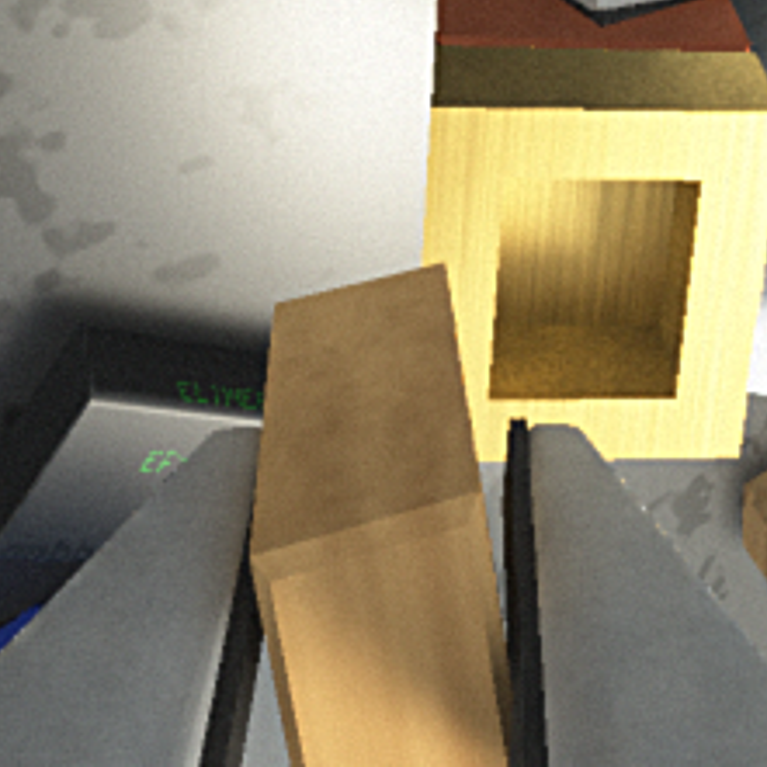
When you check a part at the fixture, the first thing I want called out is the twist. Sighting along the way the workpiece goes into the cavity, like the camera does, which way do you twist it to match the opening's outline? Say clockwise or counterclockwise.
clockwise
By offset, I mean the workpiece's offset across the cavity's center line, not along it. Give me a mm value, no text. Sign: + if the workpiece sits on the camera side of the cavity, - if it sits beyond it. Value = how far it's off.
3.0
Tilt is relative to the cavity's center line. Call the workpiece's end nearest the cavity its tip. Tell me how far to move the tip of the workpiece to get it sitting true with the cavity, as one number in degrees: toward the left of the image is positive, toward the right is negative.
-6°
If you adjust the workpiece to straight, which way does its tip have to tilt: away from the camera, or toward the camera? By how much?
Toward the camera, 7 degrees
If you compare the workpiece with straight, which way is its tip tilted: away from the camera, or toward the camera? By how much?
Away from the camera, 7 degrees
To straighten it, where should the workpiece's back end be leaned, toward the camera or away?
It should be leaned away from the camera.
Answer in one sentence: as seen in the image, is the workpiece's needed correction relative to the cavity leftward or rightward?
Its needed correction is rightward.
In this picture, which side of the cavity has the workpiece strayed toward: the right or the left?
It has strayed toward the left.
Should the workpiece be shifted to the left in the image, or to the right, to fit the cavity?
It should be shifted to the right.
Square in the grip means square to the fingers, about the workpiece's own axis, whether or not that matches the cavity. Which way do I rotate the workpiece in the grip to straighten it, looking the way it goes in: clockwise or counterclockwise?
clockwise
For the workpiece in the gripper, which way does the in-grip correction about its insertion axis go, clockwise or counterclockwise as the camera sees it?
clockwise
